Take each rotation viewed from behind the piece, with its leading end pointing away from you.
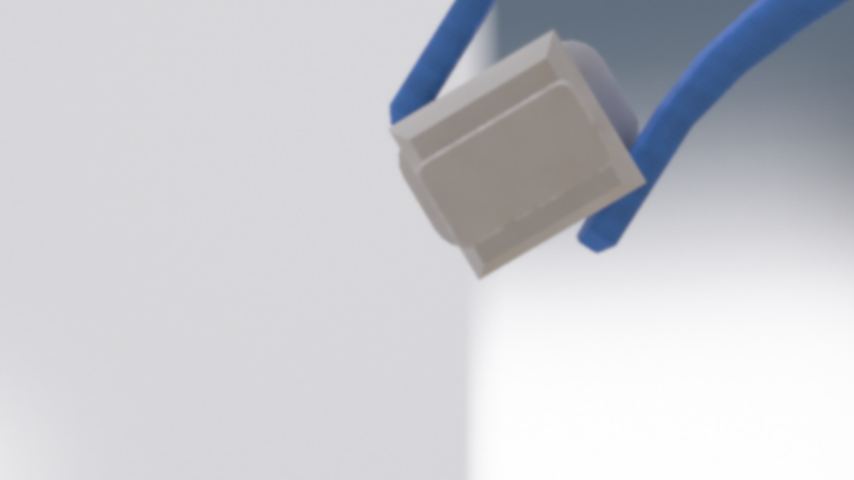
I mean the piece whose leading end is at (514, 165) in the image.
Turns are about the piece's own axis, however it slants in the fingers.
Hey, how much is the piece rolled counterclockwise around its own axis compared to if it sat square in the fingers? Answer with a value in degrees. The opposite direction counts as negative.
27
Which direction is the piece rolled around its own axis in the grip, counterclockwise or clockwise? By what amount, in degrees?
counterclockwise, 27 degrees
